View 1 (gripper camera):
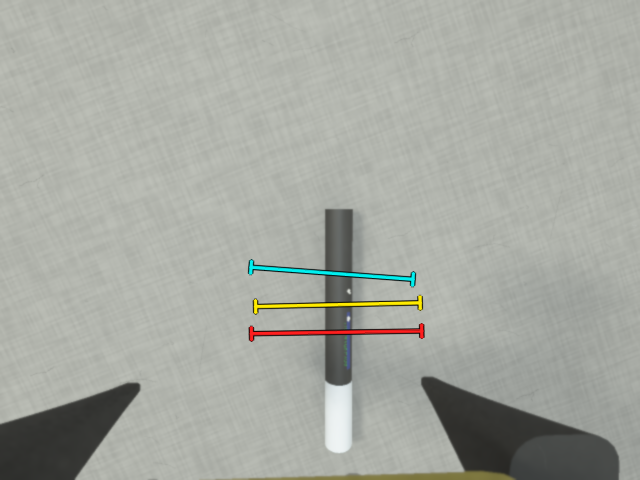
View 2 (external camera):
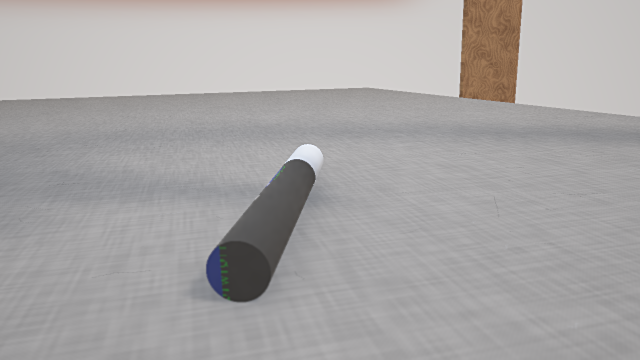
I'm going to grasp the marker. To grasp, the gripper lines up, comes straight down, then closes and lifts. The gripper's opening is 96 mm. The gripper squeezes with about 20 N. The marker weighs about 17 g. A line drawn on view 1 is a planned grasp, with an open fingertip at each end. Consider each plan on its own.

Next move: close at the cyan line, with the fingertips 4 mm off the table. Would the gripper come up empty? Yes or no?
No

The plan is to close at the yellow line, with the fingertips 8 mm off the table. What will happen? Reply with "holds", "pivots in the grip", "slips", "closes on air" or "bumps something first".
holds
